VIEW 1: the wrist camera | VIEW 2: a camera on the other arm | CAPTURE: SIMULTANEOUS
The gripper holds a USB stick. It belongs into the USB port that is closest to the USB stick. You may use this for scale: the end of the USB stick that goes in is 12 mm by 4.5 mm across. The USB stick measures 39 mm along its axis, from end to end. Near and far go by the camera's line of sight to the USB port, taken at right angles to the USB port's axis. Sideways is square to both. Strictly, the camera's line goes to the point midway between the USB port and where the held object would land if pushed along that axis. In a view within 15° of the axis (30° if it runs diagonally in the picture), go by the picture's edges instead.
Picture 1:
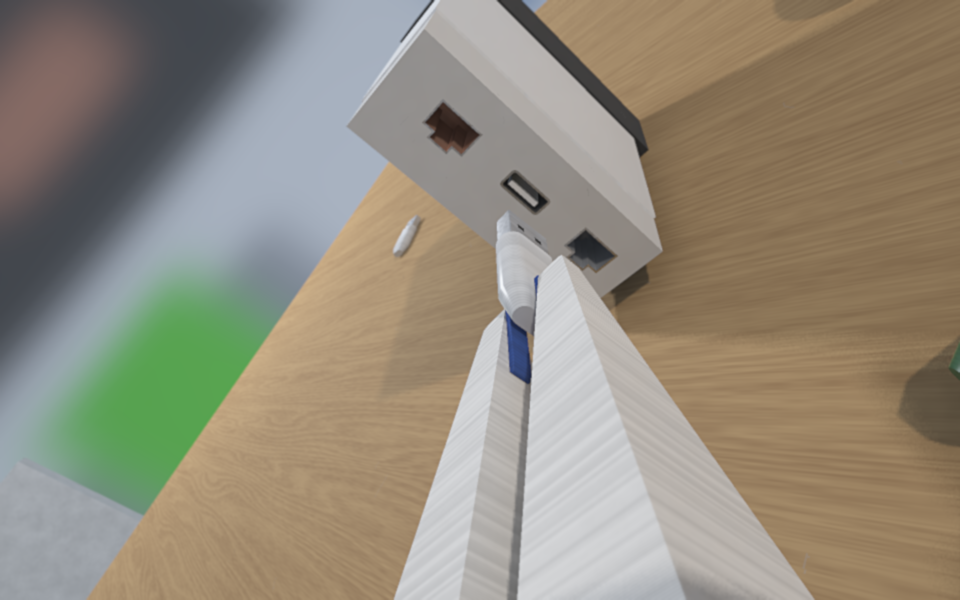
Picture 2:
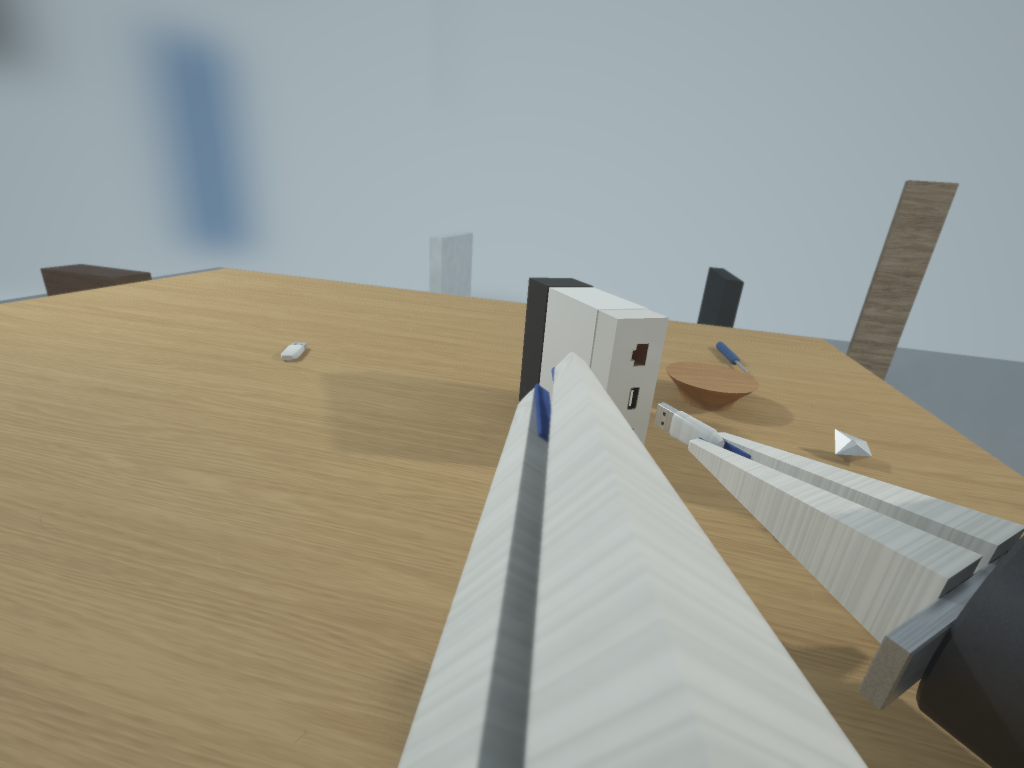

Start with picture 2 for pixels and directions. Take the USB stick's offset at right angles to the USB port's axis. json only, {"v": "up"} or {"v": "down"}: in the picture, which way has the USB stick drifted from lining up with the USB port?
{"v": "up"}
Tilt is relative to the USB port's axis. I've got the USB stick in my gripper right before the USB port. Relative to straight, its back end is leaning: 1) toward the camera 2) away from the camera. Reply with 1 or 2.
2
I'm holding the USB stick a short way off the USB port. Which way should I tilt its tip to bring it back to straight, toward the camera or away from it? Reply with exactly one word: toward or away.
away
